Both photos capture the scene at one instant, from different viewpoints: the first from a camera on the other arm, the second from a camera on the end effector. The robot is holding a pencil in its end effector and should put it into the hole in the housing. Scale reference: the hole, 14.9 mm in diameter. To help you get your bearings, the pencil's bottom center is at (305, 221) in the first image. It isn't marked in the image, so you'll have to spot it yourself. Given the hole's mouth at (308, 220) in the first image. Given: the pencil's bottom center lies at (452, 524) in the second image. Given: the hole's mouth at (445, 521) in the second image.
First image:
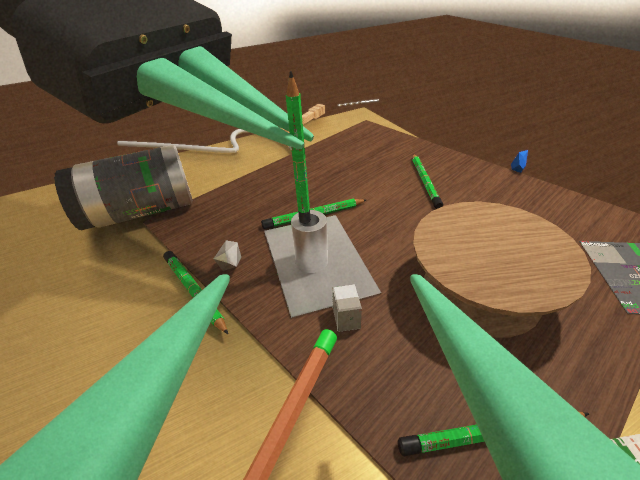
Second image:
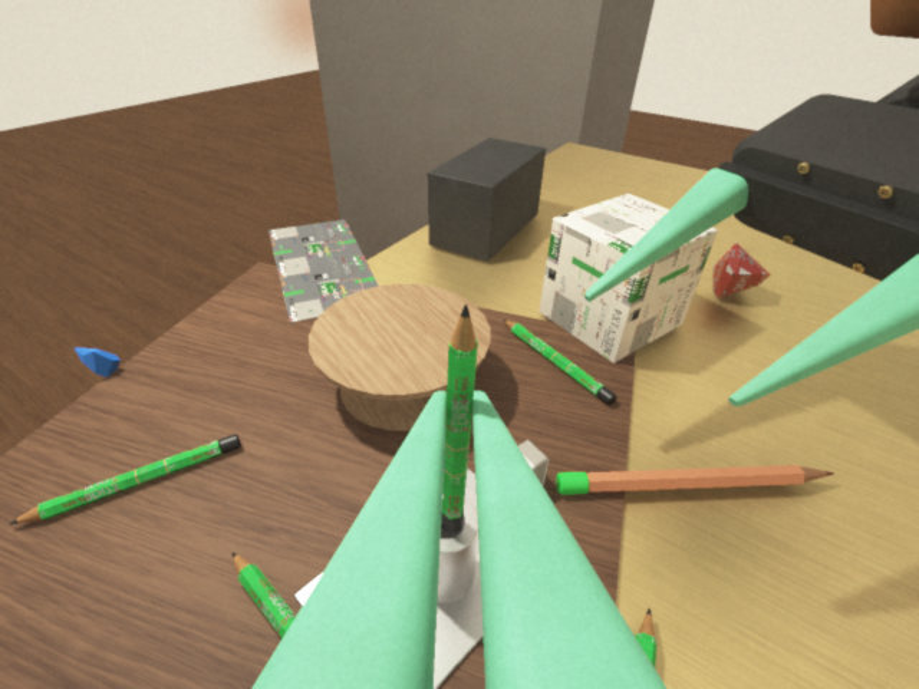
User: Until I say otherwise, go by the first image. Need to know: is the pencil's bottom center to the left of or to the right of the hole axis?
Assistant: left
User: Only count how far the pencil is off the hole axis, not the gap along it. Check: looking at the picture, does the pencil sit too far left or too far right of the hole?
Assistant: Too far left
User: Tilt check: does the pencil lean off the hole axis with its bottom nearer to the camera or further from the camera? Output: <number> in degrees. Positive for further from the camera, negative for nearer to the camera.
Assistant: 1
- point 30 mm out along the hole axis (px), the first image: (306, 183)
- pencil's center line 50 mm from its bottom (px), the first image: (299, 157)
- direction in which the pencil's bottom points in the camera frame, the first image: [0.05, 0.75, 0.66]
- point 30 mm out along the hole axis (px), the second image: (446, 473)
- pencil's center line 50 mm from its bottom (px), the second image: (457, 438)
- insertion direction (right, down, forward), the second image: [-0.02, 0.78, 0.63]
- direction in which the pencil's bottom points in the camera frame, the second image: [-0.04, 0.78, 0.63]
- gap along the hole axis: 0.2 mm
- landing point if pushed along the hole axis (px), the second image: (452, 525)
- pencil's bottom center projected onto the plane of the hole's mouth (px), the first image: (305, 221)
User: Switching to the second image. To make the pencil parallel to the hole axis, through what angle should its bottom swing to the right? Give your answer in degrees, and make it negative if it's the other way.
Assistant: 1
